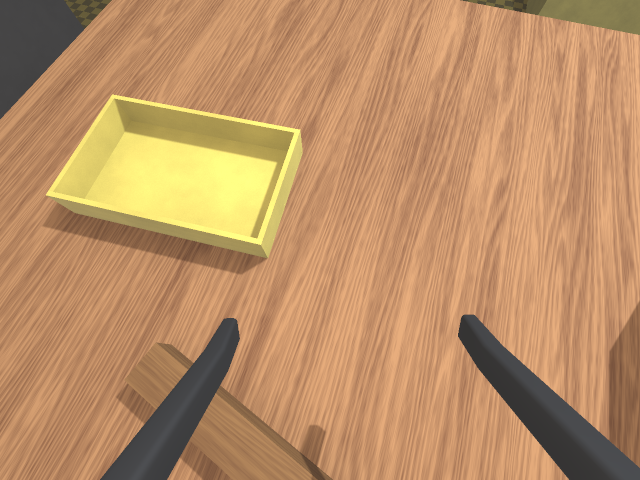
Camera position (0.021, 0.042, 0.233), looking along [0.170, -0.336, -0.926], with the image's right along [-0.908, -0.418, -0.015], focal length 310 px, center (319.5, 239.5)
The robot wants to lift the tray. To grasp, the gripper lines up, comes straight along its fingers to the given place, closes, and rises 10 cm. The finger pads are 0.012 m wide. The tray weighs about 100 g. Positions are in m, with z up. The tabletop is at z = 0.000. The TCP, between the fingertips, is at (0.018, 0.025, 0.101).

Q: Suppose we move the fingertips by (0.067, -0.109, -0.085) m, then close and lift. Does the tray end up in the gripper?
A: Yes

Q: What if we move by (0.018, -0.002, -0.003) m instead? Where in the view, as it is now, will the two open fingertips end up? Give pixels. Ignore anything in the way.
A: (207, 307) and (417, 304)

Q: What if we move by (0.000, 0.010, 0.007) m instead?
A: (220, 352) and (460, 349)
